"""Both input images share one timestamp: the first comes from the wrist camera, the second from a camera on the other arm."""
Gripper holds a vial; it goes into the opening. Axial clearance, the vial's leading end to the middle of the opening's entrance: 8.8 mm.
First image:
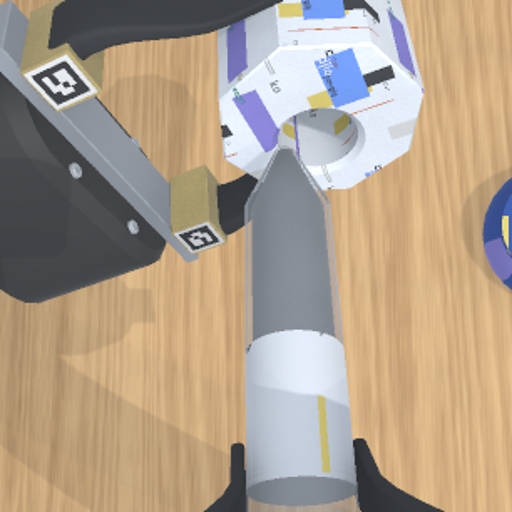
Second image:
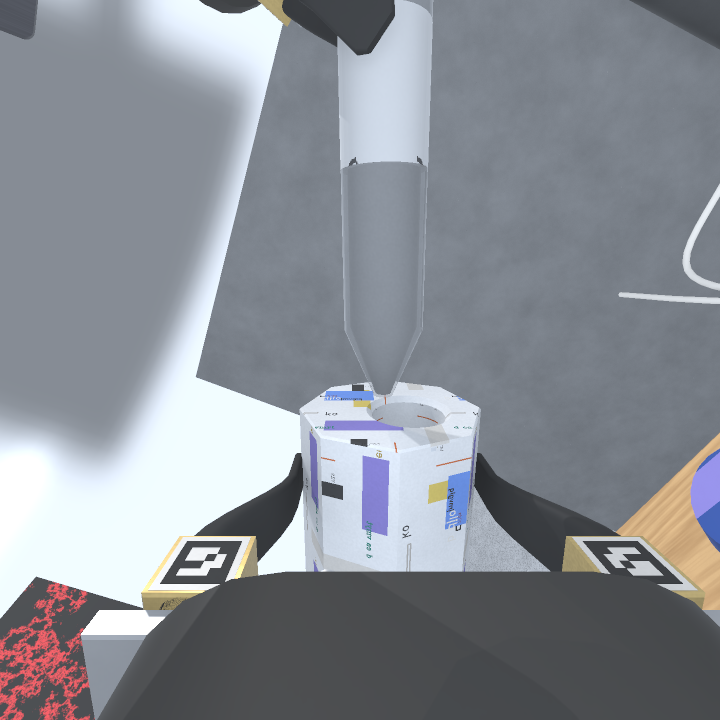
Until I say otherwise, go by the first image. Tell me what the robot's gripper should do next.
Move the vial 11 mm to the right and 7 mm away from the viewer. Then push it straight in.

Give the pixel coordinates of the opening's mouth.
[318, 143]

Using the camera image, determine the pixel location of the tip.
[284, 152]

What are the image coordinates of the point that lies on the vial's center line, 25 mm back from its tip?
[287, 218]

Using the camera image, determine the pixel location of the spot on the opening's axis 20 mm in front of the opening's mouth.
[324, 192]

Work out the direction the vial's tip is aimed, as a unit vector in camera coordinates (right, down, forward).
[-0.01, -0.84, 0.54]

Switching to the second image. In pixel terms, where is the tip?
[383, 394]

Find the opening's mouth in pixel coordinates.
[408, 410]

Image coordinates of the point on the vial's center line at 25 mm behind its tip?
[383, 318]

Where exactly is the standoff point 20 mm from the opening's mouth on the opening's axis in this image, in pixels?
[410, 354]

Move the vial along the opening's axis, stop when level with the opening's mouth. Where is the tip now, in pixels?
[382, 419]

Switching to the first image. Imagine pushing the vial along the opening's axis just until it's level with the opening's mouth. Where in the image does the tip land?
[282, 131]
